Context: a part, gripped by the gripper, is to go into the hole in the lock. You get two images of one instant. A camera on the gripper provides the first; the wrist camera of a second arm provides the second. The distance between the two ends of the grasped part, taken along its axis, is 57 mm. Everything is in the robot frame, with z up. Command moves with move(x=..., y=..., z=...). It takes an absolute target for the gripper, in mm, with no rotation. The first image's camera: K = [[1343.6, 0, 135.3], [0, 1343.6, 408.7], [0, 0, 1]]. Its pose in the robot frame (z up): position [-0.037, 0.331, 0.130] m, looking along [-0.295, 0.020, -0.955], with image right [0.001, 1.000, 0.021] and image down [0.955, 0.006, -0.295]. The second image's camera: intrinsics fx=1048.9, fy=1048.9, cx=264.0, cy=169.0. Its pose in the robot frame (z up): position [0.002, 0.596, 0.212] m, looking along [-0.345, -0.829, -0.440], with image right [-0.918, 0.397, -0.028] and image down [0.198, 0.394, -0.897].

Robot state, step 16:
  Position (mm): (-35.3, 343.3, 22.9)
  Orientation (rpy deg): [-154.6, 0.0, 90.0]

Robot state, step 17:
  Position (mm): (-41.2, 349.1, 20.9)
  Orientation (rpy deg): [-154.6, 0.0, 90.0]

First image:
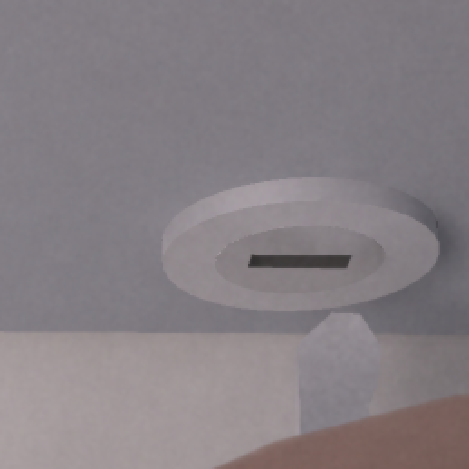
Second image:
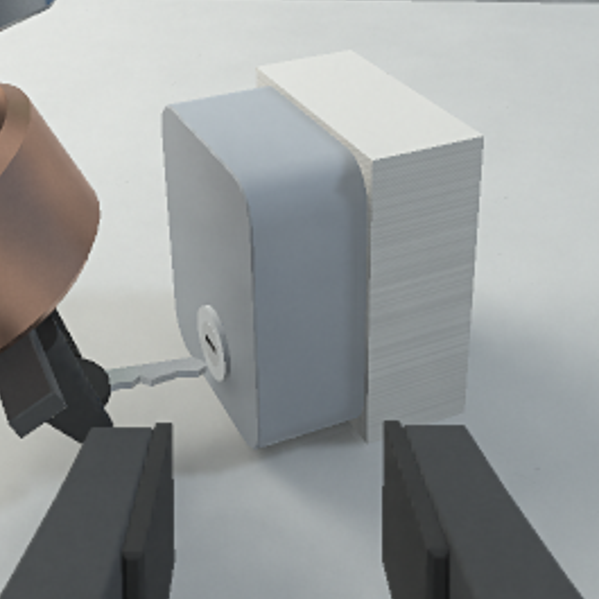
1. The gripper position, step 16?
(-35.3, 343.3, 22.9)

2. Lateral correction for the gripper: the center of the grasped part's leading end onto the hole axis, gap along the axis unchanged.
move(x=-41.2, y=344.8, z=25.2)

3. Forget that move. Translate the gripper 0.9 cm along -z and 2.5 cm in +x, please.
move(x=-16.2, y=349.1, z=11.9)
